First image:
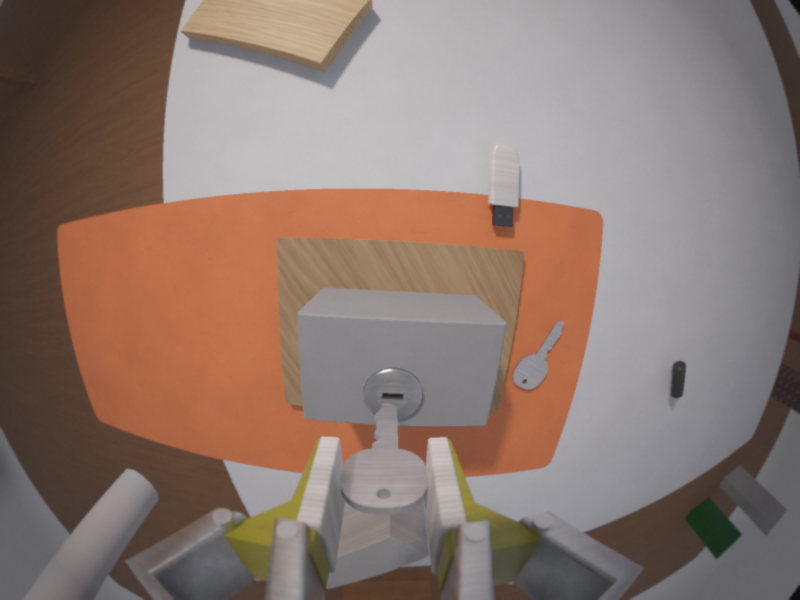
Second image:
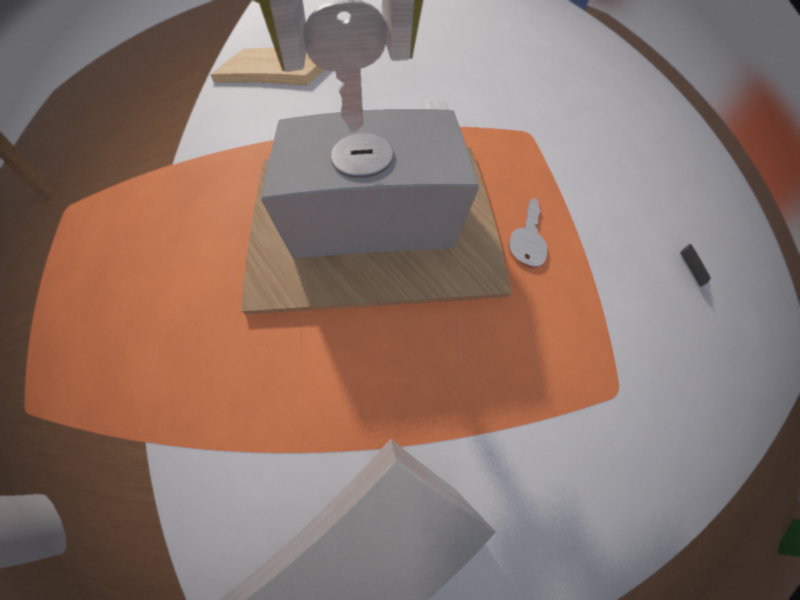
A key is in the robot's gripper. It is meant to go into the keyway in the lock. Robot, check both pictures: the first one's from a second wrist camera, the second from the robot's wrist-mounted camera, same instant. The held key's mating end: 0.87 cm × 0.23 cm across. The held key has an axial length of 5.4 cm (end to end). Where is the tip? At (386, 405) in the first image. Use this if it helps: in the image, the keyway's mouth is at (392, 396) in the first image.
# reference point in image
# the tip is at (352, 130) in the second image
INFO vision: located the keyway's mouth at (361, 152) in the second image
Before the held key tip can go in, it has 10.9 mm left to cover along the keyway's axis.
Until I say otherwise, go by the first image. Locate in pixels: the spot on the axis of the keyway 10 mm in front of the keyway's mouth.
(392, 408)
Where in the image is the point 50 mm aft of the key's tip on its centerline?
(383, 500)
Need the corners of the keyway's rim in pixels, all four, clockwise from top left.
(382, 392), (403, 393), (403, 399), (382, 398)
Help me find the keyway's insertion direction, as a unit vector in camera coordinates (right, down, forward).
[0.00, -0.24, 0.97]
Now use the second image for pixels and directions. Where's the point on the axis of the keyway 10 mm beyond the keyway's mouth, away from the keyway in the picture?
(360, 134)
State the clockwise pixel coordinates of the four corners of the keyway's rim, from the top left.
(350, 150), (372, 149), (373, 153), (350, 155)
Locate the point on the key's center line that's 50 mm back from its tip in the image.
(343, 12)
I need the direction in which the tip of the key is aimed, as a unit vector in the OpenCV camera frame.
[-0.02, 0.34, 0.94]
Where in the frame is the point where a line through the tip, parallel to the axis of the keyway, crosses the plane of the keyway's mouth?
(354, 149)
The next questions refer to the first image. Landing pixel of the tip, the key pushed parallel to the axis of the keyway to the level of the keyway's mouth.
(386, 392)
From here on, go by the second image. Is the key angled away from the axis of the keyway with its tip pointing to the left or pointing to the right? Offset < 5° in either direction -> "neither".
neither
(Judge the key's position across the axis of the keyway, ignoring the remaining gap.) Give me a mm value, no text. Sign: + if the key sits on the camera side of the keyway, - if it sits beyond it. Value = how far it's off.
-2
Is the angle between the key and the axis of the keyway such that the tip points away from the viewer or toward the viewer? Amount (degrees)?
0°
